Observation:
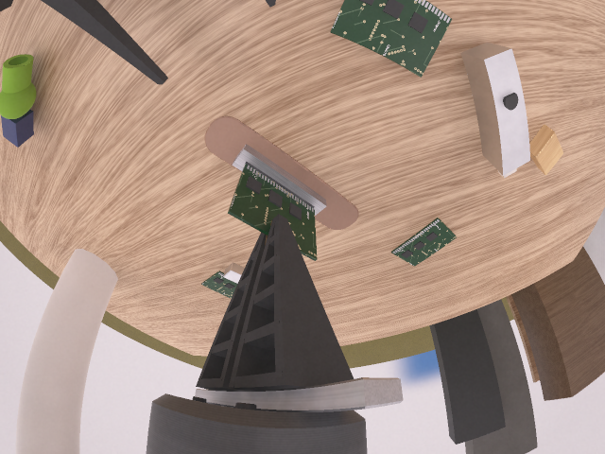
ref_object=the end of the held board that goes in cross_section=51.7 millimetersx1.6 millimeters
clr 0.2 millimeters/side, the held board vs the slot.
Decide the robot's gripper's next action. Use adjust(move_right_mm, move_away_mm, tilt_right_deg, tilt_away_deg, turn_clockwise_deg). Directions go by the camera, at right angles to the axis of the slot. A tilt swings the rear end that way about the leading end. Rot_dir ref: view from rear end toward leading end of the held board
adjust(0.0, 0.0, 0, 0, 0)
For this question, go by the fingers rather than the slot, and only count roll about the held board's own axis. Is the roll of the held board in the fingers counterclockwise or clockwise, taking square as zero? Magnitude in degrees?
0.0°
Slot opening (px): (281, 186)
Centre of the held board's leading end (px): (281, 188)
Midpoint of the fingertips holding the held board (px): (274, 224)
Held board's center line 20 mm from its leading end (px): (278, 210)
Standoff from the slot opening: 1.9 mm
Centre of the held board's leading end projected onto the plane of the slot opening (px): (281, 186)
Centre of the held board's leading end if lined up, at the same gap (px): (281, 188)
